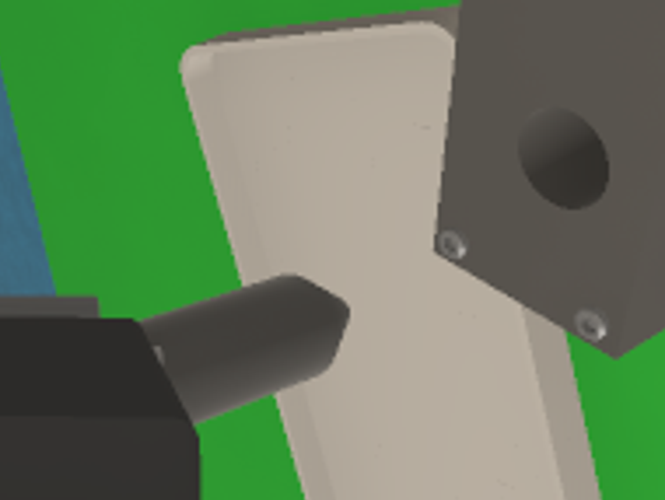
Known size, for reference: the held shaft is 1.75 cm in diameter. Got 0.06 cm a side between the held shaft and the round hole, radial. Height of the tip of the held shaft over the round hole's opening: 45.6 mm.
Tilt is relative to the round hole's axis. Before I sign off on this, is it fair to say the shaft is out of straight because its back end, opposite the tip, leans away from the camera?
No

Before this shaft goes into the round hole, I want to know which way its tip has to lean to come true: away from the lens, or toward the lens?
Toward the lens

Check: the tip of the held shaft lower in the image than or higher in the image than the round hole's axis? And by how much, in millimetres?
Lower, 4.8 mm

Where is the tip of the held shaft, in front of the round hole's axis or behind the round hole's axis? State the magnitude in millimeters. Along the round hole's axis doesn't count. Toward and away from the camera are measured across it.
Behind, 13.2 mm

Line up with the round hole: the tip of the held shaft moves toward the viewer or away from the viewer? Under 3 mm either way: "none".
Toward

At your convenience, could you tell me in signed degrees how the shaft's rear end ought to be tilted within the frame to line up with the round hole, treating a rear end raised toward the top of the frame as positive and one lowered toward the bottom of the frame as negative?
-6.3°

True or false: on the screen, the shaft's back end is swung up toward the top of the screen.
True

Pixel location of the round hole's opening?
(562, 158)

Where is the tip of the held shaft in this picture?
(337, 311)

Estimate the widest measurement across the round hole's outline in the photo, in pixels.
110 px

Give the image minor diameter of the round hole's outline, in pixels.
82 px

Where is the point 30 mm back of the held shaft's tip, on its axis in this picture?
(212, 356)

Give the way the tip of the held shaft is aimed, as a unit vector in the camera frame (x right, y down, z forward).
[0.78, -0.24, 0.58]

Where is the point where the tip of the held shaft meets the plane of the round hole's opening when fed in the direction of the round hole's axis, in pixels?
(526, 208)
